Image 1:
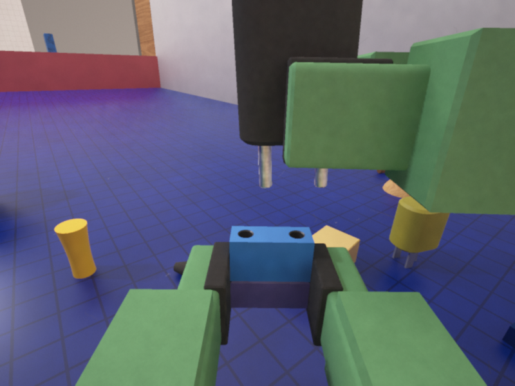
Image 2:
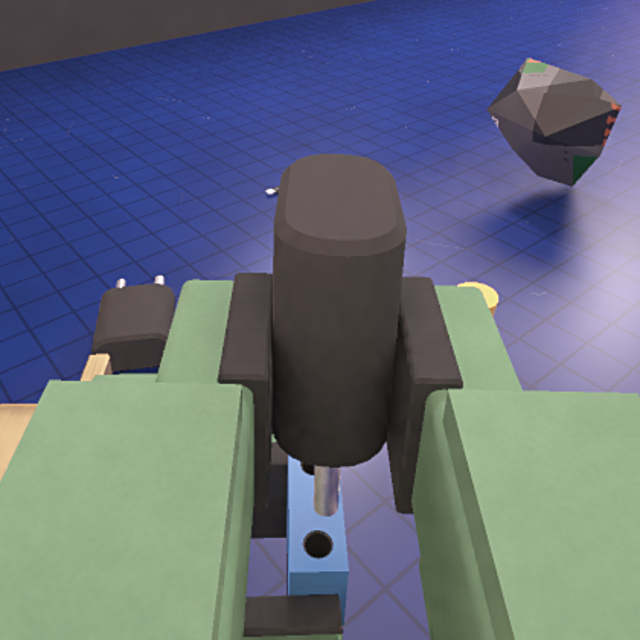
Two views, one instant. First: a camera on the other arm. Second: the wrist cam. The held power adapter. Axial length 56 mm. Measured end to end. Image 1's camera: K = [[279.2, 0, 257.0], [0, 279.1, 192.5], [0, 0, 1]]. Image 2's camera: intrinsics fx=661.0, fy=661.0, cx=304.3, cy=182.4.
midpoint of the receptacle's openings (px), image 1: x=271, y=234
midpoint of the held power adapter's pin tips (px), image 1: x=292, y=186
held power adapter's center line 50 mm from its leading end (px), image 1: x=295, y=19
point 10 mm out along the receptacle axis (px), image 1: x=272, y=209
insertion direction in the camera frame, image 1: [-0.02, 0.92, 0.39]
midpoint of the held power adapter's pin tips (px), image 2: x=325, y=465
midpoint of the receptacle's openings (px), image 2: x=315, y=501
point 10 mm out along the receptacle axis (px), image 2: x=317, y=468
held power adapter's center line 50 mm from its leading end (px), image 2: x=337, y=227
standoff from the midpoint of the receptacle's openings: 18.9 mm
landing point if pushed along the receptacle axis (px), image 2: x=321, y=531
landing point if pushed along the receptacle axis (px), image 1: x=289, y=233
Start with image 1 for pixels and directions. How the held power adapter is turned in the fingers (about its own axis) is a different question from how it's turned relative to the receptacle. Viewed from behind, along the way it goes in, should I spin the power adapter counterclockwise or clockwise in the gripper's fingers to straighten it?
counterclockwise
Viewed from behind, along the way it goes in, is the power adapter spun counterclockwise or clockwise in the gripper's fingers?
clockwise
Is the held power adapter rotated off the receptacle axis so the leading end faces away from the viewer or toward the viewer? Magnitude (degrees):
0 degrees
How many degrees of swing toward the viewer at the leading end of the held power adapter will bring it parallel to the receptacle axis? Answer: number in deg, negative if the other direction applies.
0
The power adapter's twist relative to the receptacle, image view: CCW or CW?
CW
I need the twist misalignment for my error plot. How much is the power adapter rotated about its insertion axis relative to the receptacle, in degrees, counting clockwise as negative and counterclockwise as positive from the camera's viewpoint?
-4°
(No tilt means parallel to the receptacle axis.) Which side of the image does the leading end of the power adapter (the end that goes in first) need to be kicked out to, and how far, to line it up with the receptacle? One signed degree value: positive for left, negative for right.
3°
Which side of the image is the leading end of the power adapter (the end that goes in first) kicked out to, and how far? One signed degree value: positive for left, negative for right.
-3°
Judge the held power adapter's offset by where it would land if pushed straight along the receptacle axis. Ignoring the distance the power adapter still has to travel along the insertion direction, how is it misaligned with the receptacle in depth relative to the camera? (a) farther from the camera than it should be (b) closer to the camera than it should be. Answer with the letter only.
a
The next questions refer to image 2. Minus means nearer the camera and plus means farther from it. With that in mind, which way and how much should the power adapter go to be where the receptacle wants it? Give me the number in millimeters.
+6.7 mm
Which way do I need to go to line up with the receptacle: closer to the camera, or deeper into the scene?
Deeper into the scene.
